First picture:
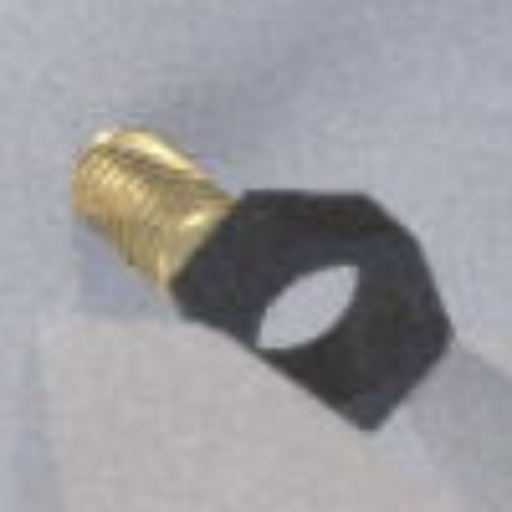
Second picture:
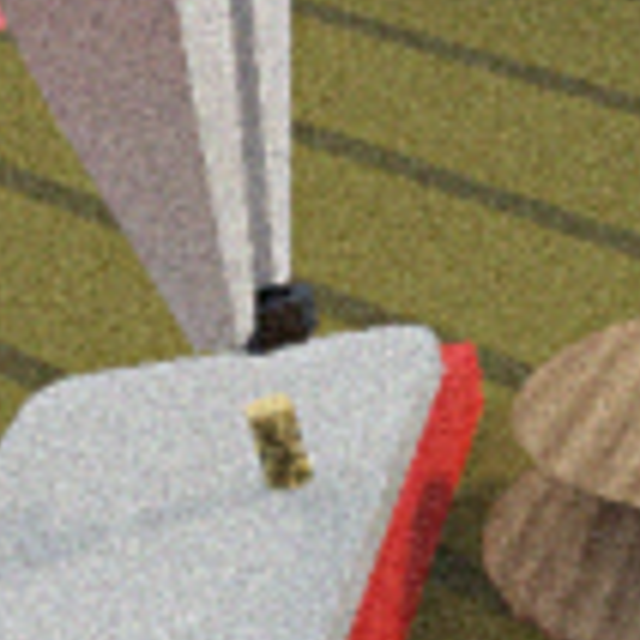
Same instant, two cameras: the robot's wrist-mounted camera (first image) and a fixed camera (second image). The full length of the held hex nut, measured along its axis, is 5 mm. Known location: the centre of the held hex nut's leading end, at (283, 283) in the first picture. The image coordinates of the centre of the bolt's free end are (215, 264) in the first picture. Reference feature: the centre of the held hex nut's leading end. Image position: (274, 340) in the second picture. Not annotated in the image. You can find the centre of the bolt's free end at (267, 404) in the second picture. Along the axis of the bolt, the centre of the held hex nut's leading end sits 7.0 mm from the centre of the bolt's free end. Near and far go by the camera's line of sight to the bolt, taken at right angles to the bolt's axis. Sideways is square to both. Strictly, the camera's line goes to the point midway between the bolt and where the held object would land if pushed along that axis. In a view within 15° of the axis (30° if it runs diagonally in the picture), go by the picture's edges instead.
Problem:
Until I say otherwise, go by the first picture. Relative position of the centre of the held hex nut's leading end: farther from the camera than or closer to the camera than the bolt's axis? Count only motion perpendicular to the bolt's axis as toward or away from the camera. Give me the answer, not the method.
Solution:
Closer
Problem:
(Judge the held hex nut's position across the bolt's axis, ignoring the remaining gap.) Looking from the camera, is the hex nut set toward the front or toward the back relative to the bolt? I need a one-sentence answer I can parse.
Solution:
It is set toward the front.
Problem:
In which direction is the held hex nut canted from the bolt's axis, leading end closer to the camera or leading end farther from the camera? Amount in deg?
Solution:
4° farther
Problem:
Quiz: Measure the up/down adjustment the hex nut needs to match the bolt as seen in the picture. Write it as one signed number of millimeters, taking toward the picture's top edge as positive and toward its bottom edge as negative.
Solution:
-1 mm
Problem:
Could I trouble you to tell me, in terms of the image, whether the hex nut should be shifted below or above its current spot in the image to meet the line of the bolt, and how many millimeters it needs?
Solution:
Below, 1 mm
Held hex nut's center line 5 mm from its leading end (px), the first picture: (333, 334)
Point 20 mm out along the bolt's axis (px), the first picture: (456, 482)
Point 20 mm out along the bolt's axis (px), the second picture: (220, 239)
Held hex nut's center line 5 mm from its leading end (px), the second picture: (264, 298)
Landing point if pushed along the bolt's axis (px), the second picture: (290, 397)
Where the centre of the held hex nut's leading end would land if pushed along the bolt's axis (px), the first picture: (206, 216)
